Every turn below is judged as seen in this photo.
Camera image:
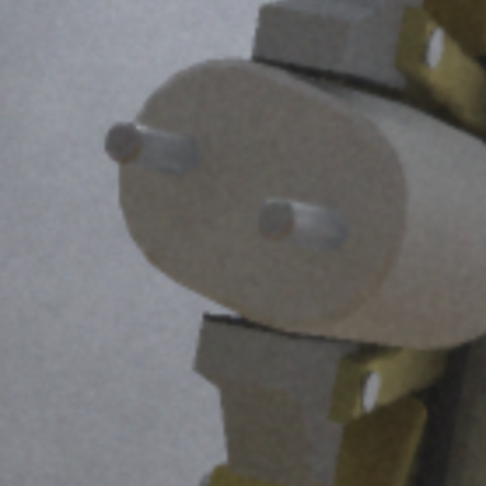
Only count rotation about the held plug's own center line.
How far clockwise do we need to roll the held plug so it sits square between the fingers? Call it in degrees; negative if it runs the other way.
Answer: -14

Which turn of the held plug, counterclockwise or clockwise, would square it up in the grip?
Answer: counterclockwise
